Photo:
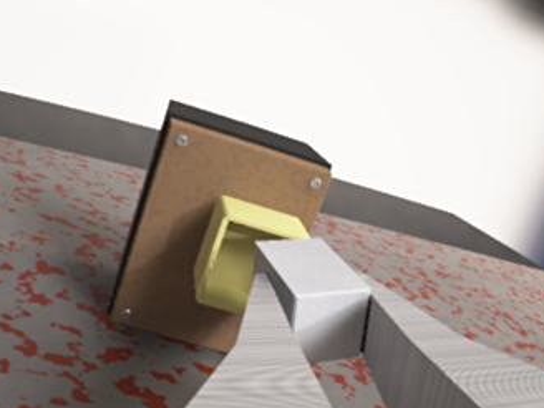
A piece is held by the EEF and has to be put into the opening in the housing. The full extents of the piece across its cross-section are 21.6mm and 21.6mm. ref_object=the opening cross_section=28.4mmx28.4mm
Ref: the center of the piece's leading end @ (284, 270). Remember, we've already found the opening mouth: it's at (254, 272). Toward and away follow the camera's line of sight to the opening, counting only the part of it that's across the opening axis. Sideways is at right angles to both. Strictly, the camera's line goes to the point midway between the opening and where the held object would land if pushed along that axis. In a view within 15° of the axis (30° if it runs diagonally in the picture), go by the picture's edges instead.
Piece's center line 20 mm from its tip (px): (306, 298)
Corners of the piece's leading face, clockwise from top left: (256, 242), (317, 238), (311, 296), (252, 301)
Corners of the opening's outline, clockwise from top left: (228, 221), (308, 245), (278, 319), (201, 298)
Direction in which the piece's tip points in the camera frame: [-0.15, -0.33, 0.93]
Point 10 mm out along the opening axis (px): (258, 284)
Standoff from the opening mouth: 9.4 mm
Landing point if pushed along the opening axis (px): (280, 259)
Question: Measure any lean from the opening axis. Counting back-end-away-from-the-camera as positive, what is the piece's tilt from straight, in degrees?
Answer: 6 degrees
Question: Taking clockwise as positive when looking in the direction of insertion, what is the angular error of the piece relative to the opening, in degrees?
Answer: -17°
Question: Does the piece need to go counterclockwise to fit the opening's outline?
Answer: No
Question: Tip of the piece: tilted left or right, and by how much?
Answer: Left by 8°
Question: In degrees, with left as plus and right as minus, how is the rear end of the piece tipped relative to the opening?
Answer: -8°
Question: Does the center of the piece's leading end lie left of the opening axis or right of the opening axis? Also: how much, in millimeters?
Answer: 9.5 mm right
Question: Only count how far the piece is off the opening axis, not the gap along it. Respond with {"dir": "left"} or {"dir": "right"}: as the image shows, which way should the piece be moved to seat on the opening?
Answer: {"dir": "left"}
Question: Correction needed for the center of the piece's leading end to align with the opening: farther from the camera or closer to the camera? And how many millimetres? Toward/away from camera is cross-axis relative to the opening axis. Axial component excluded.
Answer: 0.9 mm farther
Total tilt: 10°
